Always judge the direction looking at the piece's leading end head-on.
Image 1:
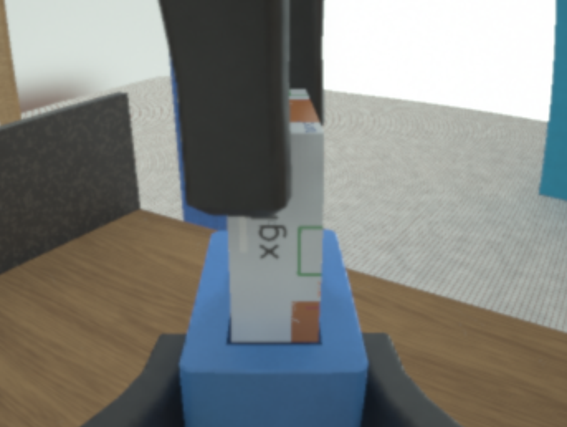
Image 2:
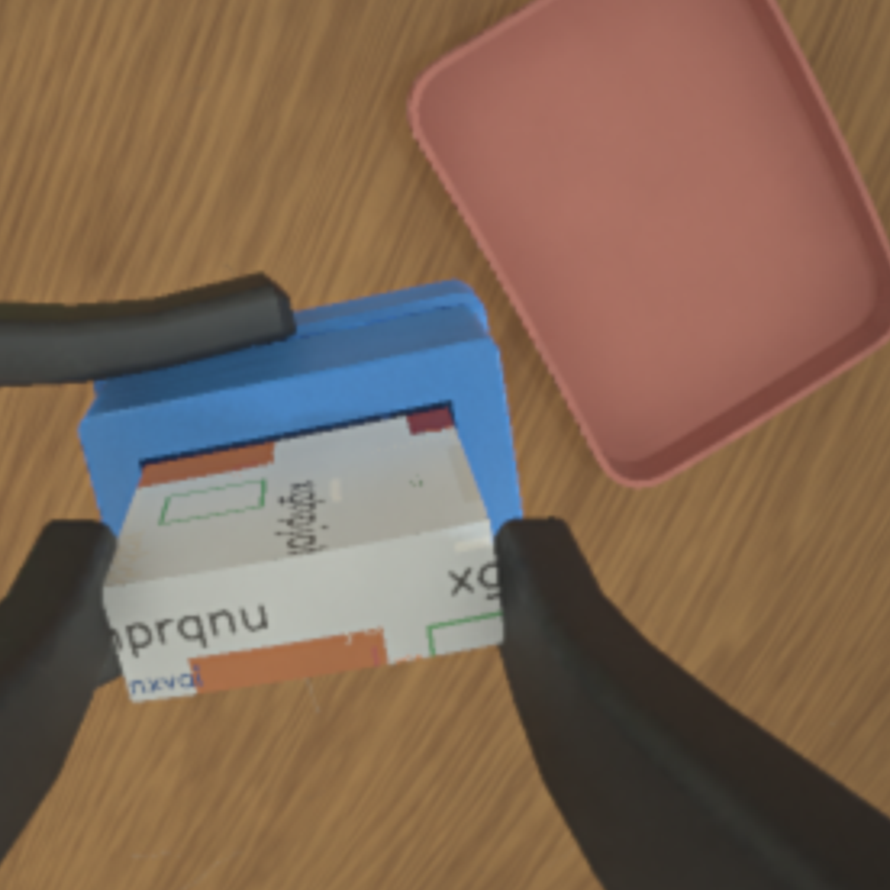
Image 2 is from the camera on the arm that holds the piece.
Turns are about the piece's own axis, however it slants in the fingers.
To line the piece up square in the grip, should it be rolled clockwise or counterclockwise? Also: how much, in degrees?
counterclockwise, 11 deg
